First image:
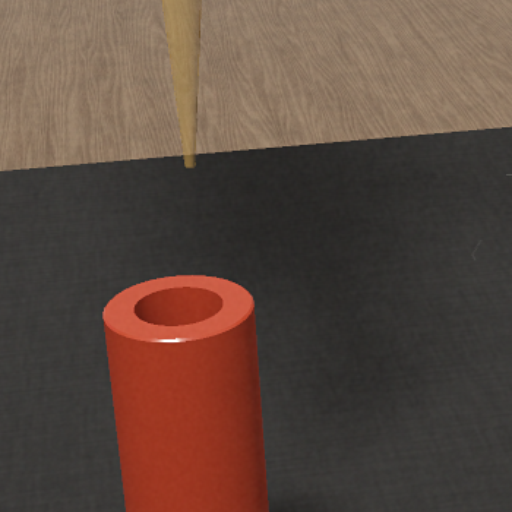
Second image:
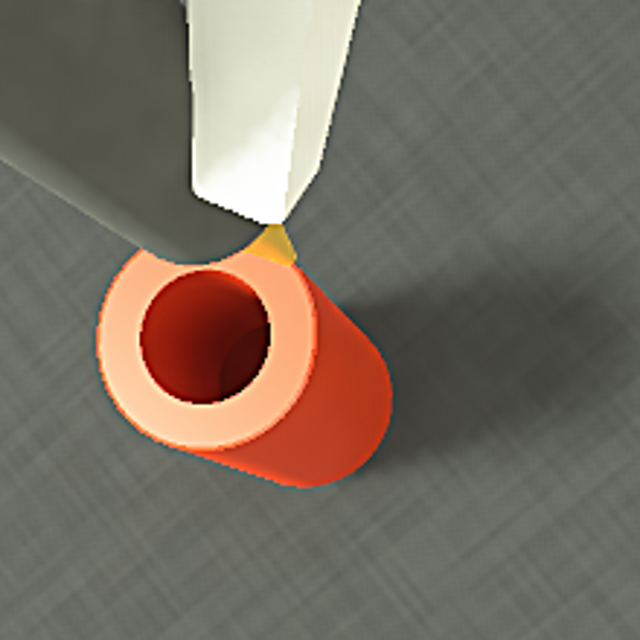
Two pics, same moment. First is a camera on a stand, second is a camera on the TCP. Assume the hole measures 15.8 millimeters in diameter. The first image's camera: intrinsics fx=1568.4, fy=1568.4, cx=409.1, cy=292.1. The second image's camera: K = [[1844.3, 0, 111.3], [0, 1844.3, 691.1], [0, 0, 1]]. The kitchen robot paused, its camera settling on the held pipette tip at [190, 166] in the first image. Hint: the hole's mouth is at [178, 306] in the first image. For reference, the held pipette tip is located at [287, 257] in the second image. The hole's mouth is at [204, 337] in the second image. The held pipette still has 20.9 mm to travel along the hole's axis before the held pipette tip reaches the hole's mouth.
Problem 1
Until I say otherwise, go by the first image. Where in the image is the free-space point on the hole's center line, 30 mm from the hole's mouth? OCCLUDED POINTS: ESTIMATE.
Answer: [163, 146]

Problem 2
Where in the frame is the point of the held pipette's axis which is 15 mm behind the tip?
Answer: [186, 85]

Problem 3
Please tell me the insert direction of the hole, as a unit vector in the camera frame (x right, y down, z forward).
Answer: [0.02, 0.90, 0.43]

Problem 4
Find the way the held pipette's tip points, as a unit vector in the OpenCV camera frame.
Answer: [-0.01, 0.90, 0.43]

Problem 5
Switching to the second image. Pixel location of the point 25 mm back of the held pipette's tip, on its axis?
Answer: [243, 217]

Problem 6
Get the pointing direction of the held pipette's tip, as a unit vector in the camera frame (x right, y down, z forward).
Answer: [0.25, -0.08, 0.96]

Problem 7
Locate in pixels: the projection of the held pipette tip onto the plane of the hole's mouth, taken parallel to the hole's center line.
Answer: [319, 289]

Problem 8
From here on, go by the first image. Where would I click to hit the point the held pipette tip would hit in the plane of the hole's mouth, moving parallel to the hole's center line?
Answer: [199, 272]

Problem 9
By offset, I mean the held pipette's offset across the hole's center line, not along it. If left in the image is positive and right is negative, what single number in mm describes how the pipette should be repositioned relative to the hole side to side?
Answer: +4.2 mm

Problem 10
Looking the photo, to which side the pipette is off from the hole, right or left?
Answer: Right

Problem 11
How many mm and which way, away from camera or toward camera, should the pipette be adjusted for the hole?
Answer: 13.8 mm toward the camera.

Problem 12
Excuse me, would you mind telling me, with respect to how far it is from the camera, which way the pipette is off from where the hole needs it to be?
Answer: Too far from the camera

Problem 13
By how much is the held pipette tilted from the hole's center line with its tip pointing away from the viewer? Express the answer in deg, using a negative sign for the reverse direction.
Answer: +0.5

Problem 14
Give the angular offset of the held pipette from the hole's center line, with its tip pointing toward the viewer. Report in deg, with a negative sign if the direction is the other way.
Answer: -0.5
